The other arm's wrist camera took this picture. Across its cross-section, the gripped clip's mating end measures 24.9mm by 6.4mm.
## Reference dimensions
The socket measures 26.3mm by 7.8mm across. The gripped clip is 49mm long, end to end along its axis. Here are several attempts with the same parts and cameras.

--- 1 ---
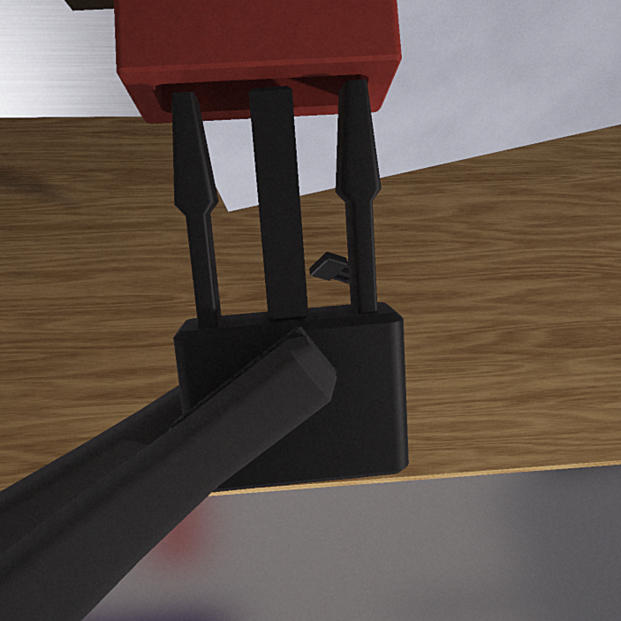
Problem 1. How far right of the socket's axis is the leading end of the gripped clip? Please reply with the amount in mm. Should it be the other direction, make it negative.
0.9
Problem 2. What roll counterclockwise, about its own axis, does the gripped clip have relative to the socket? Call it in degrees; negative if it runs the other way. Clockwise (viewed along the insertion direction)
-1
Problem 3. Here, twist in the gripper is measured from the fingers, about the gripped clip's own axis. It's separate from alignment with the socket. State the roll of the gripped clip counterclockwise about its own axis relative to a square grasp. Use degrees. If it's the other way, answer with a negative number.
0
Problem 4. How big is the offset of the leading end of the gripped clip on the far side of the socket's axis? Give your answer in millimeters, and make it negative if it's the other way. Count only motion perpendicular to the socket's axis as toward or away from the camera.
-3.3
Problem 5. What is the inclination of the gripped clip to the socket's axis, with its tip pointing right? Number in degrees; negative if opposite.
-1
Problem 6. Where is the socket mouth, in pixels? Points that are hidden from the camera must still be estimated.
(261, 94)
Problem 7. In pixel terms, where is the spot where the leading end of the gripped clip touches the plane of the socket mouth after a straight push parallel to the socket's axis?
(268, 81)

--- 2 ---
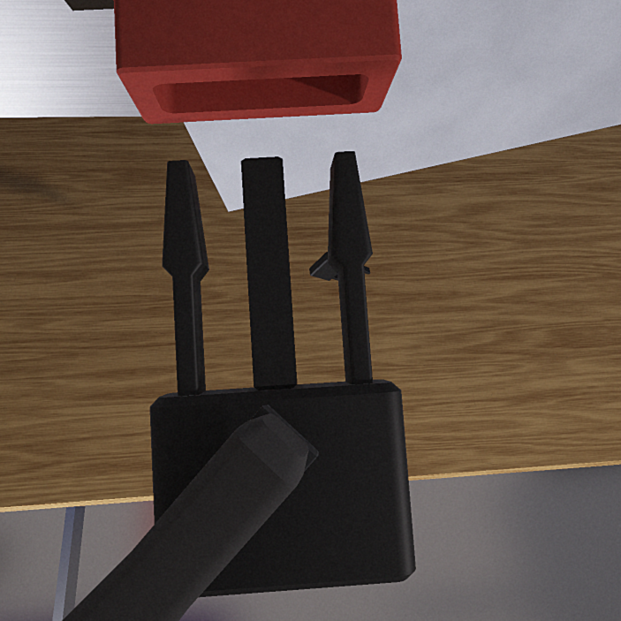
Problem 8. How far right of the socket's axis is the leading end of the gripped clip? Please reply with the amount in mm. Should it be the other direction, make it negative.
-0.5
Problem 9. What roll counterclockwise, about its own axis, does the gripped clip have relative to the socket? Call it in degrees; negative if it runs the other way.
0
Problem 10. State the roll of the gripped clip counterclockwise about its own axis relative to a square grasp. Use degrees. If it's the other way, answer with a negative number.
-12
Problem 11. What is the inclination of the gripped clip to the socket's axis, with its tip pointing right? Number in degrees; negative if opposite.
0
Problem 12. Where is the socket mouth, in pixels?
(261, 94)
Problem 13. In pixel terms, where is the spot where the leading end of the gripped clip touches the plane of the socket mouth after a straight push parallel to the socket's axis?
(258, 95)

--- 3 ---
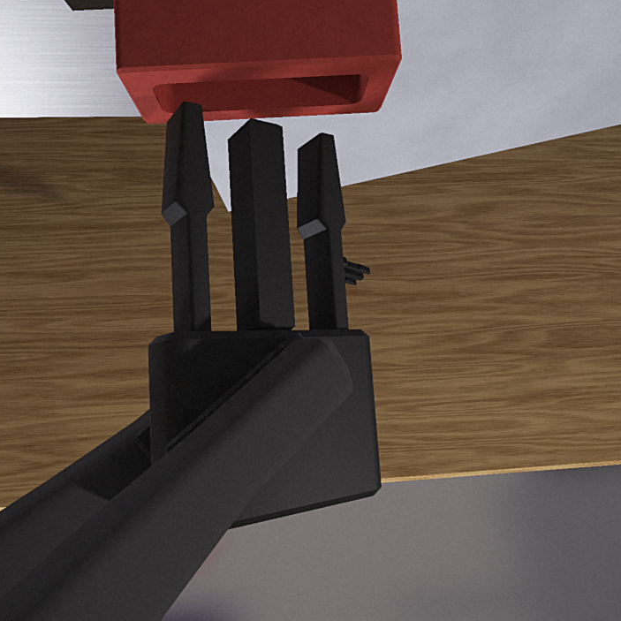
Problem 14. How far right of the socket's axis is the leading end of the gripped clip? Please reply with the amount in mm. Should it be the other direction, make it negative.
-1.3
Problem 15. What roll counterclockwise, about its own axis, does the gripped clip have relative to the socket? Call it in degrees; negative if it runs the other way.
-31
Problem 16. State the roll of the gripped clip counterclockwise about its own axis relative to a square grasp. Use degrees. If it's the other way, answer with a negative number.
0
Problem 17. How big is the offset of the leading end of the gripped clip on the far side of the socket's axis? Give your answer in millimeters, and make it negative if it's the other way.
4.9
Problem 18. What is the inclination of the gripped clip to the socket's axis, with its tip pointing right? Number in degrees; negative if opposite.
0
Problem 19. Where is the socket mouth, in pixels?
(261, 94)
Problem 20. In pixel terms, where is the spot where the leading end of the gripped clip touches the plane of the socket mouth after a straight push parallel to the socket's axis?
(253, 112)

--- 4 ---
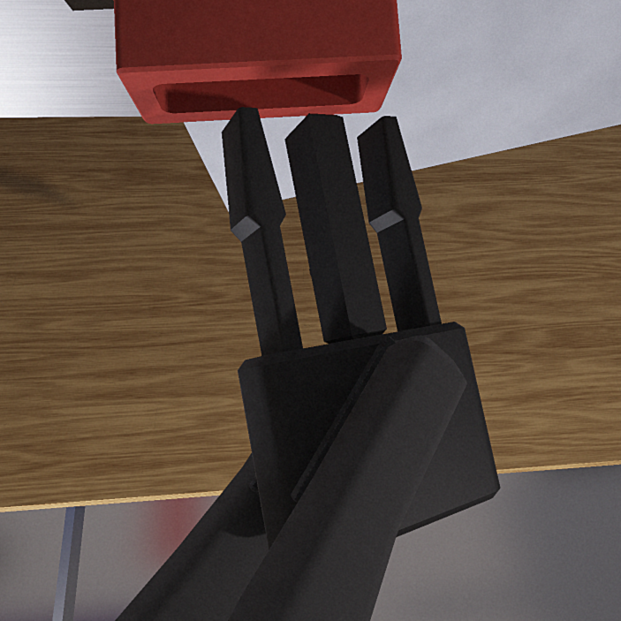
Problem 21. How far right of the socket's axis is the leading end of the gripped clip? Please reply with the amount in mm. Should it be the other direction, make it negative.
6.1
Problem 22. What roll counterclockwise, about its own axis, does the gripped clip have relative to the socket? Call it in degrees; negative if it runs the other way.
-25
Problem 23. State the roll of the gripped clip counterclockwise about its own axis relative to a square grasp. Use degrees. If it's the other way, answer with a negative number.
0
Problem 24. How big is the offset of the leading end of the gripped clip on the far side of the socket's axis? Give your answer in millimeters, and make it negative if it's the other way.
0.4
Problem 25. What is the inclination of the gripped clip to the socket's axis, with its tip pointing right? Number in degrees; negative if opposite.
-7
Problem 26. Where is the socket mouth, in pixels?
(261, 94)
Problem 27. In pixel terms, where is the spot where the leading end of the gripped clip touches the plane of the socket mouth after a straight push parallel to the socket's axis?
(310, 92)

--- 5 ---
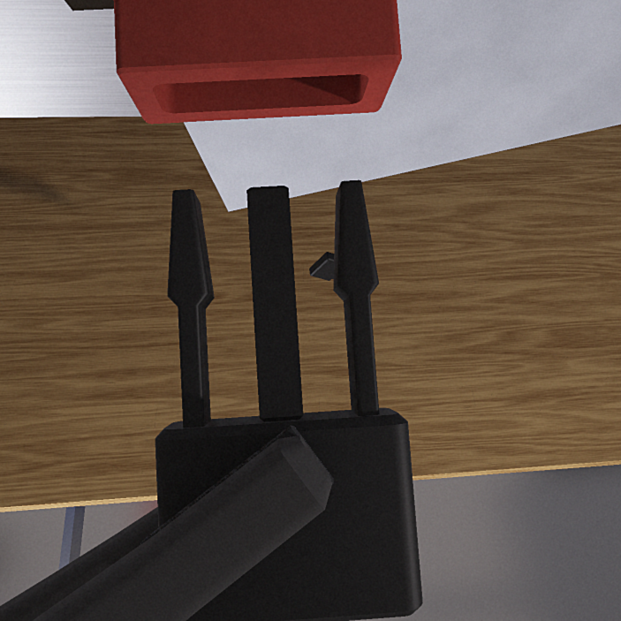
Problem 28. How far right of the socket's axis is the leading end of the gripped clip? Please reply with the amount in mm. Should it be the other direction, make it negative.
0.0
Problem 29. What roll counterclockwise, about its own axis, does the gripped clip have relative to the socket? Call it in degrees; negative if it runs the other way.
0
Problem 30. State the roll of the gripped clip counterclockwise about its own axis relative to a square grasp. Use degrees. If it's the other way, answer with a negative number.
0
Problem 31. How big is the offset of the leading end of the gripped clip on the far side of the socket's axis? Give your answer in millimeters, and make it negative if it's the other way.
0.0
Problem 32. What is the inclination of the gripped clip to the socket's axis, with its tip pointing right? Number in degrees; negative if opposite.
0
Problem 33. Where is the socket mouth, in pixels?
(261, 94)
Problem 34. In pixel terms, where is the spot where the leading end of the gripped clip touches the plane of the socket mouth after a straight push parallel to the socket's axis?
(261, 94)

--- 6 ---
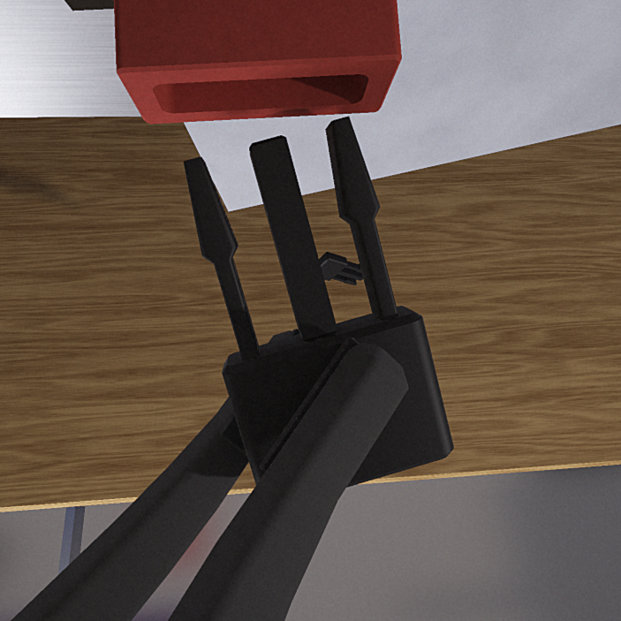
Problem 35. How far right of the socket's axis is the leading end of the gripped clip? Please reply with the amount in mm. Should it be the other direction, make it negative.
0.2
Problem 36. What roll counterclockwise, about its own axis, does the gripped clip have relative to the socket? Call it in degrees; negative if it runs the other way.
-1
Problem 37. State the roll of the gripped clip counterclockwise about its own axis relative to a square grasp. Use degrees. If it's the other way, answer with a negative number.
22
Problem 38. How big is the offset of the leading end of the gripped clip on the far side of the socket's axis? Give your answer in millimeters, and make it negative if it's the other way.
5.3
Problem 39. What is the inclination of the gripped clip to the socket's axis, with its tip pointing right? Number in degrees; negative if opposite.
-12
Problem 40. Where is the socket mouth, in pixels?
(261, 94)
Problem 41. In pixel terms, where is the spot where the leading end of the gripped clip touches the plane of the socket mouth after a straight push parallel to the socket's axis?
(264, 113)

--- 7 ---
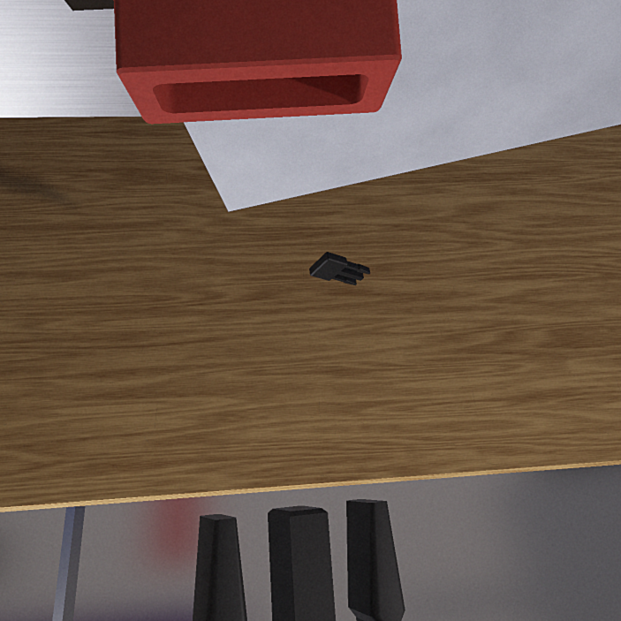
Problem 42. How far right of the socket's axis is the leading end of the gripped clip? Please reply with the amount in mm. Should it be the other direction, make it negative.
1.1
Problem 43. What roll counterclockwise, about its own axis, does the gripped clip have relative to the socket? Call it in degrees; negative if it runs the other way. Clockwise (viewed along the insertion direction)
-25
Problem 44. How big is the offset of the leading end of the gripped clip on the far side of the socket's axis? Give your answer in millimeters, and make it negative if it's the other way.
2.0
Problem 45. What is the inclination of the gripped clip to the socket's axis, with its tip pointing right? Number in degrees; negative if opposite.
0
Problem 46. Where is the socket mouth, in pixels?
(261, 94)
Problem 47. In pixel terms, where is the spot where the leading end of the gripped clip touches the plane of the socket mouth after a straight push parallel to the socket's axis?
(271, 101)

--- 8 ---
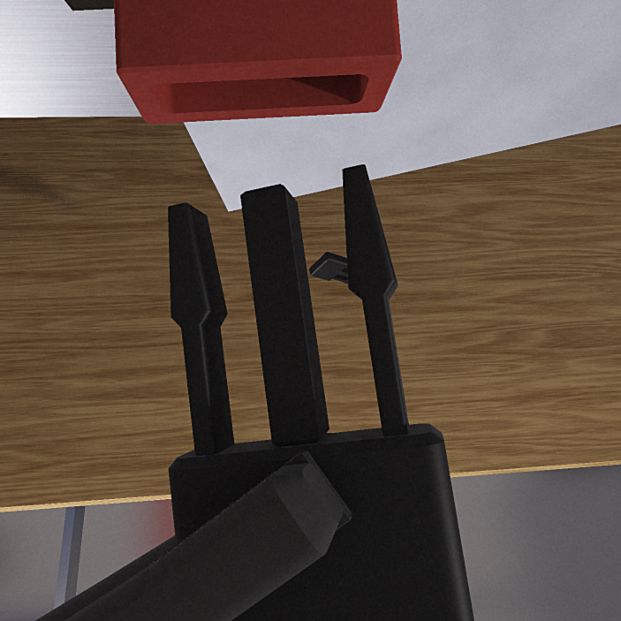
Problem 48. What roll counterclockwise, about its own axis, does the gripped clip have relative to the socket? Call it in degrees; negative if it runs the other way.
15
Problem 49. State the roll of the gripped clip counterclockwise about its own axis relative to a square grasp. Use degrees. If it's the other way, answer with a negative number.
0
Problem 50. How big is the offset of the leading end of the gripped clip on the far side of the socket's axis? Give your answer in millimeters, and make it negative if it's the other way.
-5.4
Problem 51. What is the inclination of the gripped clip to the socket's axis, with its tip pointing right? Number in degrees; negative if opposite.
-4
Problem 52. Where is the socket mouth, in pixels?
(261, 94)
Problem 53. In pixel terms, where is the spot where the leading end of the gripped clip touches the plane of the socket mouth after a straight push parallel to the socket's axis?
(261, 72)
